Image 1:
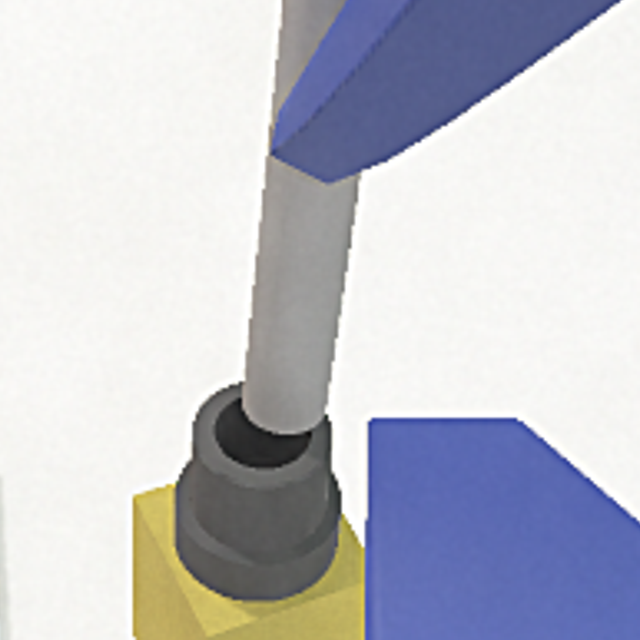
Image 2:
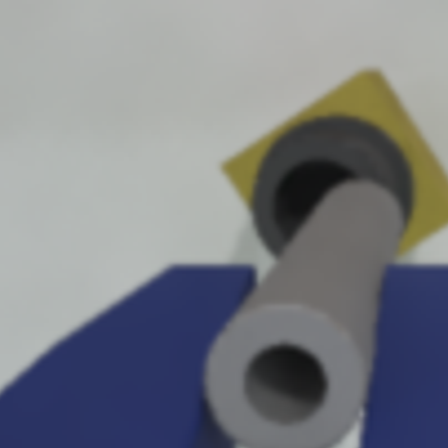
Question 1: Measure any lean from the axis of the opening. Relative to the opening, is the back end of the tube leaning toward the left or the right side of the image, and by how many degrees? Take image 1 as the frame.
Toward the right side, 2 degrees

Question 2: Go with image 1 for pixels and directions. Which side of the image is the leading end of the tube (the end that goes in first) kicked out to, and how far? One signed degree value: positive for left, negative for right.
2°

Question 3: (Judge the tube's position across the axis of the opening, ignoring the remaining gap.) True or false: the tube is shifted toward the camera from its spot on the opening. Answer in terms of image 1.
False

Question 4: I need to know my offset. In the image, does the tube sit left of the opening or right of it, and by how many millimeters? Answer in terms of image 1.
Right of it, 2 mm

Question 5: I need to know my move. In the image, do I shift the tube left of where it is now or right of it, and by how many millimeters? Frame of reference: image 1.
Left of it, 2 mm

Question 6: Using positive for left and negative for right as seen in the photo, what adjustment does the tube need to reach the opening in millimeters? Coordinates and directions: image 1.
+2 mm
